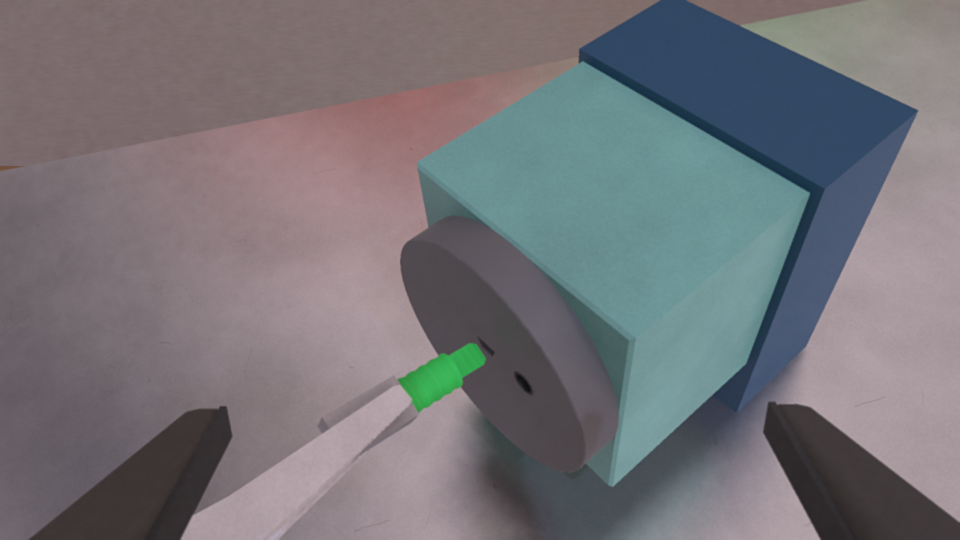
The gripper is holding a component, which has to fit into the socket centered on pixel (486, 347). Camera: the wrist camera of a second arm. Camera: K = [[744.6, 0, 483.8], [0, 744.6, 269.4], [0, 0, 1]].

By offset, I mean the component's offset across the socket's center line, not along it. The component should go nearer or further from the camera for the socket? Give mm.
Further, 8.3 mm.
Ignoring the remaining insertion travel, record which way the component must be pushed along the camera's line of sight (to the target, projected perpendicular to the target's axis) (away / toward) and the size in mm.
Away, 8.3 mm
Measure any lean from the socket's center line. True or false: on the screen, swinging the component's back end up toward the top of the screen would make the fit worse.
True
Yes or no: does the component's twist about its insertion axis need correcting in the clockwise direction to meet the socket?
No
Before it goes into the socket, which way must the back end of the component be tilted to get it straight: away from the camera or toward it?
The back end must be tilted 9° away from the camera.
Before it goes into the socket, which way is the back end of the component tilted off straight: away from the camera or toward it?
The back end is tilted 9° toward the camera.
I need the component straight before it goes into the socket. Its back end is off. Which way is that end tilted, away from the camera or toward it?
Toward the camera.
